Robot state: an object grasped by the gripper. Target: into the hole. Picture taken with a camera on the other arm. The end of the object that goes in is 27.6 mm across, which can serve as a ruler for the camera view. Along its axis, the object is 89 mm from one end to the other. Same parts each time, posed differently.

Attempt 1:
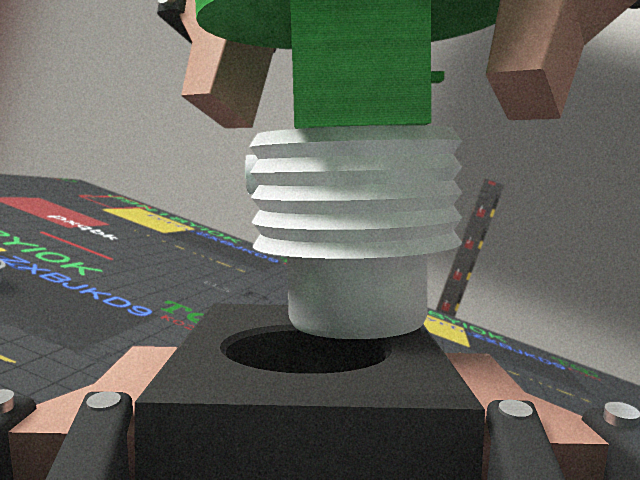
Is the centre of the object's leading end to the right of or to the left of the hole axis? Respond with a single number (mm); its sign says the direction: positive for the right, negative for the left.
9

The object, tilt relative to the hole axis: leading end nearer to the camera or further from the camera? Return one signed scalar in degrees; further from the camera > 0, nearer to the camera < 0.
0.9

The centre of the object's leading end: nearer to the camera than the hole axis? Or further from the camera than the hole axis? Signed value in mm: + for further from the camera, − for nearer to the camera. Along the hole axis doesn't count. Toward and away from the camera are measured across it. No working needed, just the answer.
16

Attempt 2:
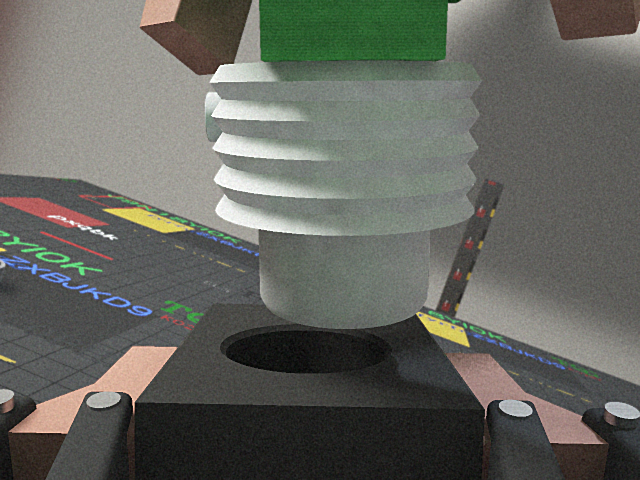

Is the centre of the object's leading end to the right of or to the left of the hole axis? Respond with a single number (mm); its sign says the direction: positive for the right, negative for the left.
6

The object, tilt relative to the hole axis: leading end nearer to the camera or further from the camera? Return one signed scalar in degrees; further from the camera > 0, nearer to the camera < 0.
8.0

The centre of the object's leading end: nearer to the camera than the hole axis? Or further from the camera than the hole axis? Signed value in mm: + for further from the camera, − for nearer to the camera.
-4

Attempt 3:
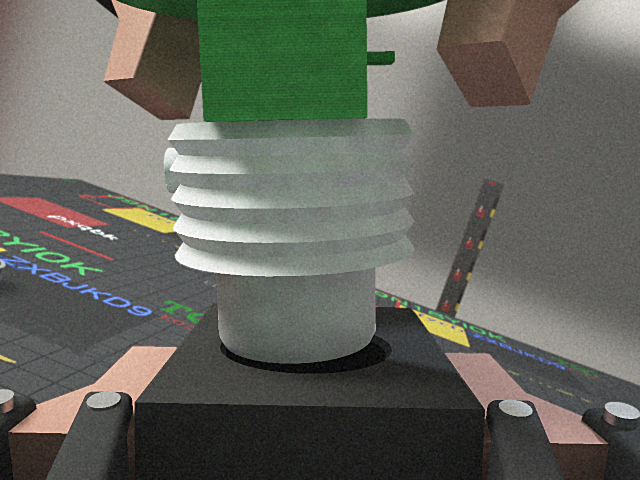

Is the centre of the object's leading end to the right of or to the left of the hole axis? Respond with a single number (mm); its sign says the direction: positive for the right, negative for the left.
-1

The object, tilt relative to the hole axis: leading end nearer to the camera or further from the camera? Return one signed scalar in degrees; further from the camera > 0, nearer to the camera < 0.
3.9

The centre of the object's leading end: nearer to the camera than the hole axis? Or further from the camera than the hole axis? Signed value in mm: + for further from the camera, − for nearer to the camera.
2

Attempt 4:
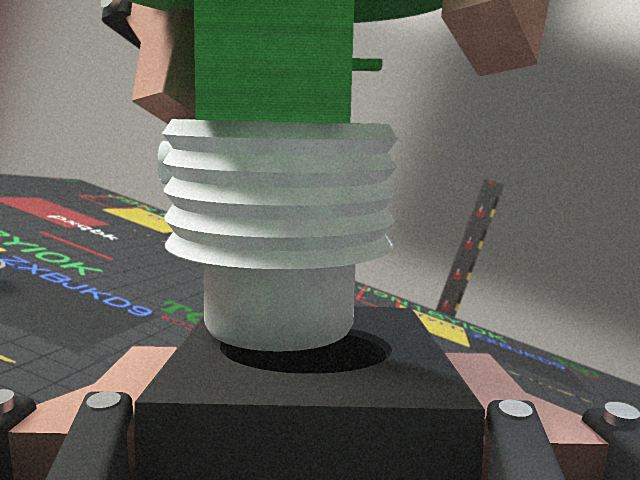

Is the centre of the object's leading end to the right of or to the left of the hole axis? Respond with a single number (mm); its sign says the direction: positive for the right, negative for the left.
-5

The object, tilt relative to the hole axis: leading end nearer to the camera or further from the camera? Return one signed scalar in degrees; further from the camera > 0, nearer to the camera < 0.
4.9

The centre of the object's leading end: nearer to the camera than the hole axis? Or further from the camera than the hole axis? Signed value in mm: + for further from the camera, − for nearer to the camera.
8

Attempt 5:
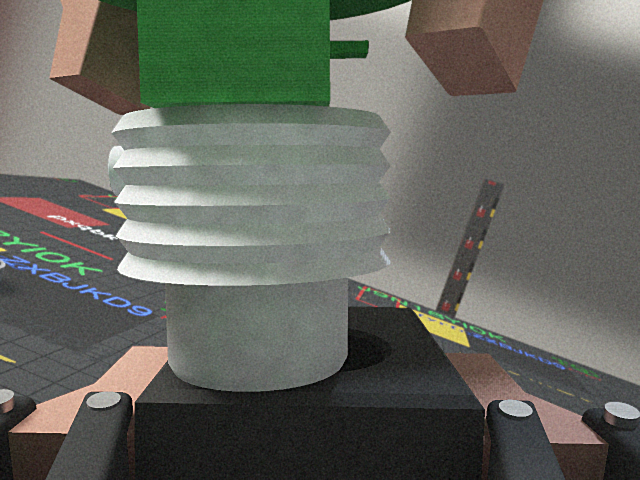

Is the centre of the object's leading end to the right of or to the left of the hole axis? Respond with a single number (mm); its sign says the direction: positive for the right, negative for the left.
-8

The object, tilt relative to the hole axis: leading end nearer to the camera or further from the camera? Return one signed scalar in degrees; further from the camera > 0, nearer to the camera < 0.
-0.2

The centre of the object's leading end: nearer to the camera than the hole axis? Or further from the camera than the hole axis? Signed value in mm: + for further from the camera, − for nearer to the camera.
-11

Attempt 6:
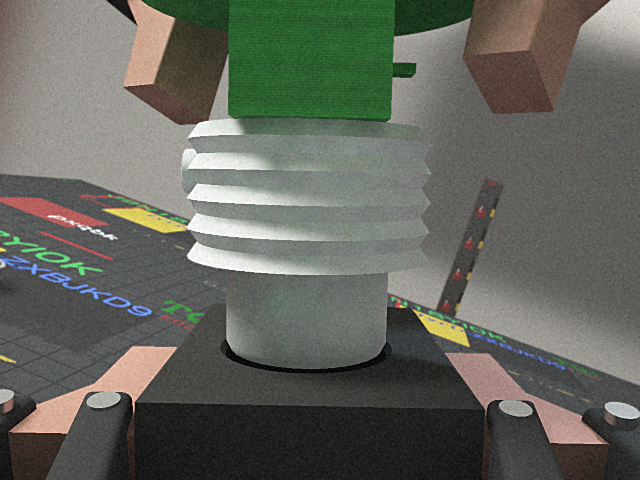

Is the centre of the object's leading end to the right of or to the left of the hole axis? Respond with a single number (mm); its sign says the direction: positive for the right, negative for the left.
0

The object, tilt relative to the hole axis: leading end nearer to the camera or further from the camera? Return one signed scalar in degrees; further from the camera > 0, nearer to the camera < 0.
0.0

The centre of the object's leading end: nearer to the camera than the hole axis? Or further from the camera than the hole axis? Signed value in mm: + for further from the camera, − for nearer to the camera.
0

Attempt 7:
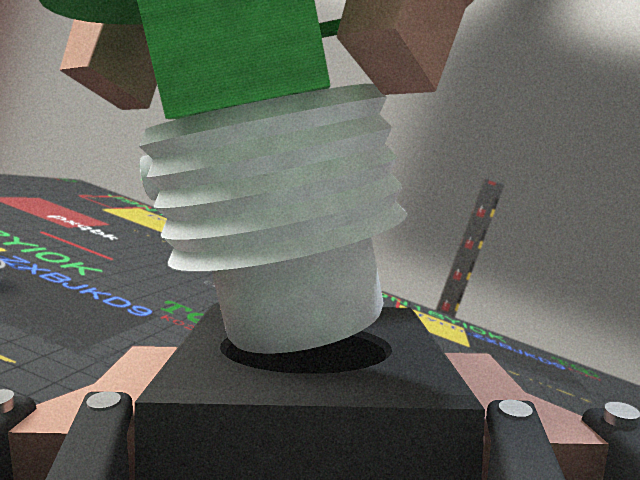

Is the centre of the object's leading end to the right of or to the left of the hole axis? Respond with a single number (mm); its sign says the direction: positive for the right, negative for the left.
0

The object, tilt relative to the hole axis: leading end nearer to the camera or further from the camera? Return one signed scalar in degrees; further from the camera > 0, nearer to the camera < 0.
4.3

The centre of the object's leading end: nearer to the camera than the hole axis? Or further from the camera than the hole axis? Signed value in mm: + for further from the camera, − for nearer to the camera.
0

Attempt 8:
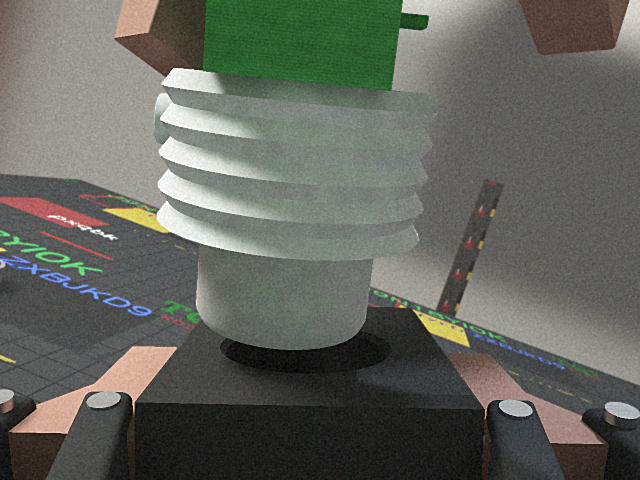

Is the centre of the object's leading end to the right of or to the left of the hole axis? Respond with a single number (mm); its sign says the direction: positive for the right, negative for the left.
-4

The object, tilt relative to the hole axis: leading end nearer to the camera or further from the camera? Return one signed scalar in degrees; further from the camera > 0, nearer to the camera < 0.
8.7

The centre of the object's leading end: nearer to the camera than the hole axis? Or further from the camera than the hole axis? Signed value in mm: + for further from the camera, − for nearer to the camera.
-6
